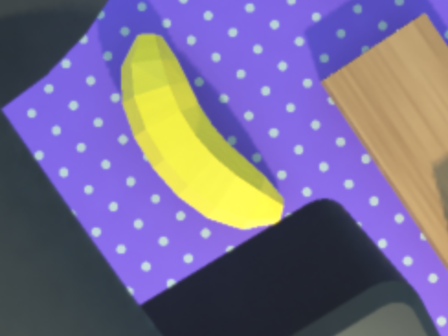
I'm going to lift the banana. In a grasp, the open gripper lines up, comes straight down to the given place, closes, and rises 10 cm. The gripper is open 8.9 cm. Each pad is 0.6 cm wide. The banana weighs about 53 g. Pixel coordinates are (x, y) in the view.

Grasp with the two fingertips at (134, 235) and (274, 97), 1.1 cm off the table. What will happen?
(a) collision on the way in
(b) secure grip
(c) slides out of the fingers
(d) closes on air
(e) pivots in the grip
b
